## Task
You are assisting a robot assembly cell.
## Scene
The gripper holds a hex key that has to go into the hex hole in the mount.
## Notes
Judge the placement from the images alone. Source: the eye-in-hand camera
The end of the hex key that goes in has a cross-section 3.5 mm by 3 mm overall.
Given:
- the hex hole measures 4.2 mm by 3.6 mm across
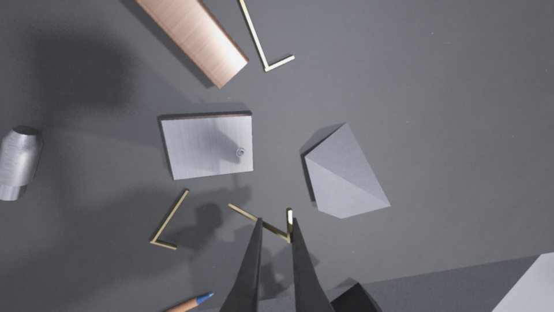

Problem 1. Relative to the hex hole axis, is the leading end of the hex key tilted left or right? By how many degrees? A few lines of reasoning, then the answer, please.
Leading end at [229, 205]
50 mm back along its center line: [281, 233]
If it were straight, that would be at [236, 262]
The difference has a component of 49.8 px right
At about 1.8 px/mm, that's 49.8 / 1.8 = 27.7 mm
Its rear end leans asin(27.7 / 50) = 34° that way, so its leading end points left
Final answer: Left, 34°
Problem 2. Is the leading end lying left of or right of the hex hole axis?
Left
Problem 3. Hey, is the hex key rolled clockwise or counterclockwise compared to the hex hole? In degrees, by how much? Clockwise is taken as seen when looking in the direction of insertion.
Can't tell exactly from this view: probably between 33° clockwise and 21° counterclockwise. I'd look again from closer, or from another side.
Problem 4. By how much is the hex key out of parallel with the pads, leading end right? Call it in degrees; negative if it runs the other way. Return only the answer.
-48
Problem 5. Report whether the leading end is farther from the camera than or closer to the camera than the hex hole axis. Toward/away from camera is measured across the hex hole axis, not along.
Farther
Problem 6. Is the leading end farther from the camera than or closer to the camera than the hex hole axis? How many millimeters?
Farther, 34.8 mm
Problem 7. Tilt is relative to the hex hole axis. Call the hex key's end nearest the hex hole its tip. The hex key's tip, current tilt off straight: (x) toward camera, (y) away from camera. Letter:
y
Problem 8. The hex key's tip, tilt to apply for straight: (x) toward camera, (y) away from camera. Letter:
x
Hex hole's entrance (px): [241, 152]
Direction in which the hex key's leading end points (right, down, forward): [-0.75, -0.19, 0.63]
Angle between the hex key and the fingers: 49°
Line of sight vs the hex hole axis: 25°
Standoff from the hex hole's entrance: 11.4 mm
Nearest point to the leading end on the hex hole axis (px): [243, 159]
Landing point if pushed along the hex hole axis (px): [228, 196]
